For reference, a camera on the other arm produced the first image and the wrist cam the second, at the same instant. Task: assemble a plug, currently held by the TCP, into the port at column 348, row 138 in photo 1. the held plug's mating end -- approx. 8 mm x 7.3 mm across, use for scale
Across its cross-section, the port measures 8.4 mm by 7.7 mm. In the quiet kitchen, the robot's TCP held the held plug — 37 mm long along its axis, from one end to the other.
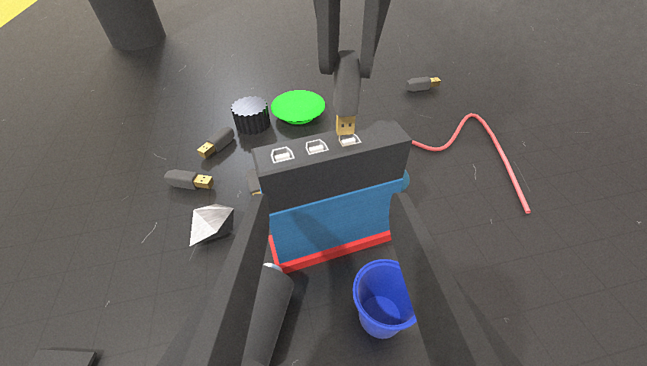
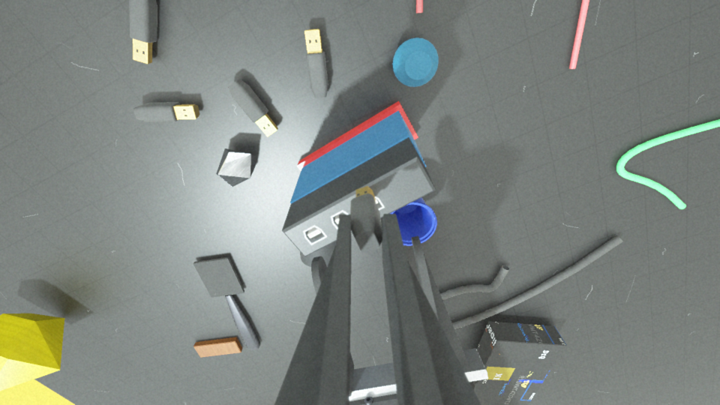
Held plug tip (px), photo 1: (344, 130)
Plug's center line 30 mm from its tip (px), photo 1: (347, 71)
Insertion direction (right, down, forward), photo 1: [0.02, 0.68, 0.73]
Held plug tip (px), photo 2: (364, 194)
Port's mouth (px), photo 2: (370, 204)
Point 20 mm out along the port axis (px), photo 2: (372, 229)
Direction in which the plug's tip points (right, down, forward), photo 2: [-0.01, -0.49, 0.87]
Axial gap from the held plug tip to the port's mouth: 0.2 mm
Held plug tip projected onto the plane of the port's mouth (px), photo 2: (364, 194)
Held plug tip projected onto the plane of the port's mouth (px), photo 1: (344, 130)
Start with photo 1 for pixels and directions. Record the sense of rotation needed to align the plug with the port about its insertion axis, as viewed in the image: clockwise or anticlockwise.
anticlockwise
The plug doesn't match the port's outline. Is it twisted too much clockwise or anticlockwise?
clockwise
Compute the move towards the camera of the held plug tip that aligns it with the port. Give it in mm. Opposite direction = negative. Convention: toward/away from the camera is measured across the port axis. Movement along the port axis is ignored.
6.1
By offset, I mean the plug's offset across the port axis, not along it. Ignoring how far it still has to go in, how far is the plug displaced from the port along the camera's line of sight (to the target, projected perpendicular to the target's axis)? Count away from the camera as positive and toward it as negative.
+6.1 mm
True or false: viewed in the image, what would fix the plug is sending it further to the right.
True
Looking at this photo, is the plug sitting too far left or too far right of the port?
It's sitting too far left.
